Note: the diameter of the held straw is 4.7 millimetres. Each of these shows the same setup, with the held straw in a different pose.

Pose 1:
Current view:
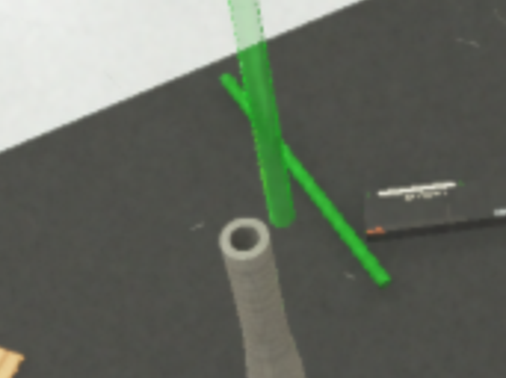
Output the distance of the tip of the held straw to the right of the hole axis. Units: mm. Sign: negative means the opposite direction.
+7.9

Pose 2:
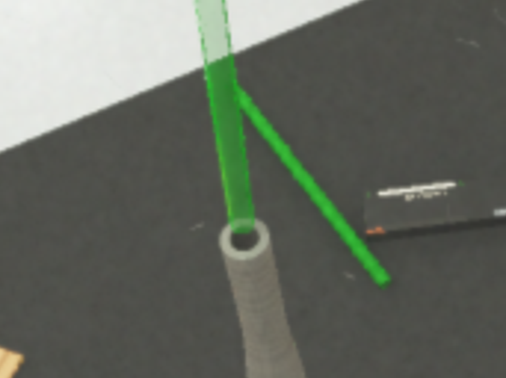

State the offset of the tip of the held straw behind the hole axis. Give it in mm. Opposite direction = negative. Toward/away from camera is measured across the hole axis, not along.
+2.7

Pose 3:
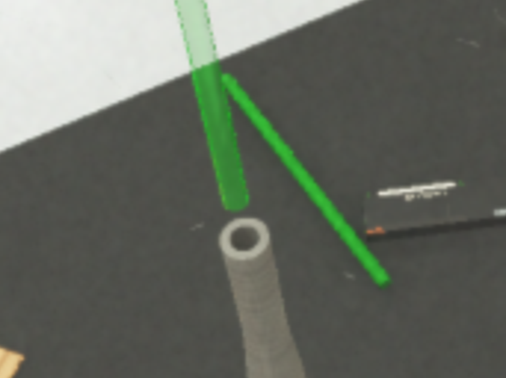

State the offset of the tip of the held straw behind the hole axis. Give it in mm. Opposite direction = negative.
0.0

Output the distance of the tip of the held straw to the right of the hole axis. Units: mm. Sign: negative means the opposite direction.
0.0

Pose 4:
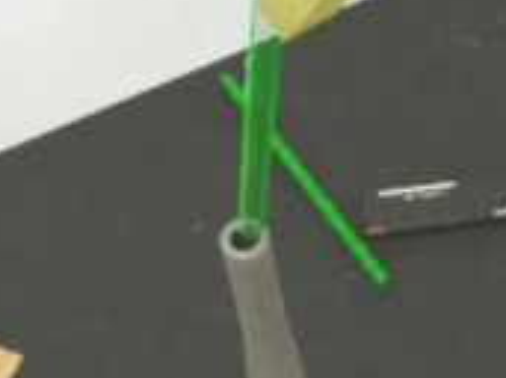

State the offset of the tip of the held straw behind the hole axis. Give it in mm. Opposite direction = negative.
+1.5

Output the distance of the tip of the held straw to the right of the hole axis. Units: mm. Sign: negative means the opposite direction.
+1.6

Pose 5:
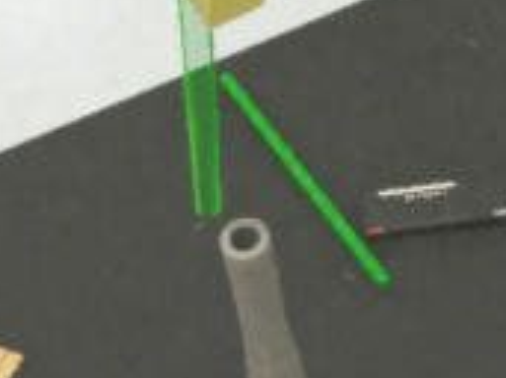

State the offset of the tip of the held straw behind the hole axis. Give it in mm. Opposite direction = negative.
+5.2

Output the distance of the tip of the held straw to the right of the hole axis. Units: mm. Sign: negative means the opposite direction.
-5.3

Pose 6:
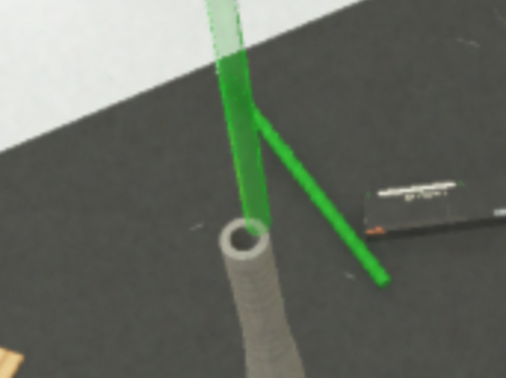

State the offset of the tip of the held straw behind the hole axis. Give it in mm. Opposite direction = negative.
-1.1

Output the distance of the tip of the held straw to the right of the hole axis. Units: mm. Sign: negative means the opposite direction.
+3.2

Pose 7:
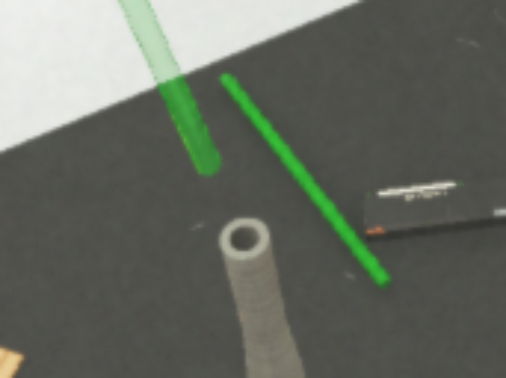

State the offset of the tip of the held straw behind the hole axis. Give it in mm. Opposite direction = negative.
+10.6

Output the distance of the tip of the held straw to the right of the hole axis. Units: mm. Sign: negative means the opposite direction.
-3.3
